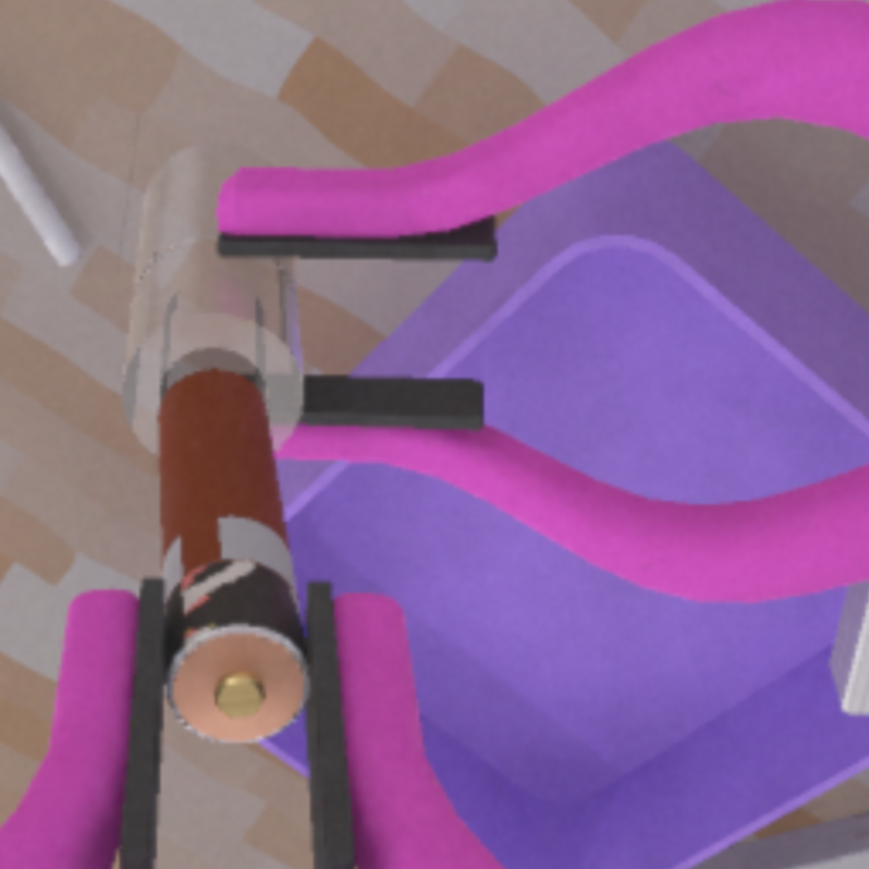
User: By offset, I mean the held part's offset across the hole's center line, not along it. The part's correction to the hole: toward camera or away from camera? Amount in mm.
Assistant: Away from camera, 4.3 mm.
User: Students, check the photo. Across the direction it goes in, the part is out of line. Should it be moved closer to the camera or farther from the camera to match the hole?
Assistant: Farther
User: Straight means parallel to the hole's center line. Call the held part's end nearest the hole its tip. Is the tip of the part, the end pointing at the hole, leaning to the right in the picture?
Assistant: No
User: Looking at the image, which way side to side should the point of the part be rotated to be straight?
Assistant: Right
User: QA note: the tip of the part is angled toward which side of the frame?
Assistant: Left
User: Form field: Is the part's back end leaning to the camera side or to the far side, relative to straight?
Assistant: The back end leans 3° to the camera side.
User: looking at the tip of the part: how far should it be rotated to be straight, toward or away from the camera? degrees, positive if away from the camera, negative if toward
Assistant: -3°
